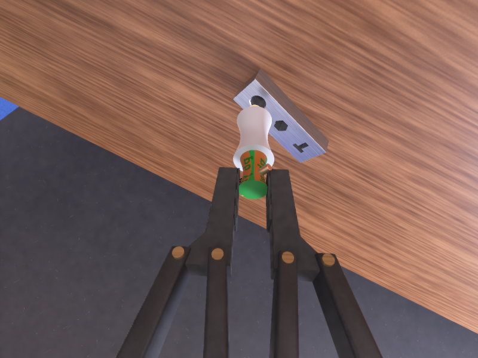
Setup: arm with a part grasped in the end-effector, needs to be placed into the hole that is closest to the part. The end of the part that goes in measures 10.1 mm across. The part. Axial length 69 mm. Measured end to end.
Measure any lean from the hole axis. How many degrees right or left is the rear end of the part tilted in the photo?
15° right.
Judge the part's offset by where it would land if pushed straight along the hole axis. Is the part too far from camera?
No
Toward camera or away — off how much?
3.0 mm toward the camera.
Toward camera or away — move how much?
3.0 mm away from the camera.
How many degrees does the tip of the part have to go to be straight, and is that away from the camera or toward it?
12°, toward the camera
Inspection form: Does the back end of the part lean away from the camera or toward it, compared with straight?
The back end leans 12° toward the camera.
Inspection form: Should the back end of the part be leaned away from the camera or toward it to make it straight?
The back end should be leaned 12° away from the camera.
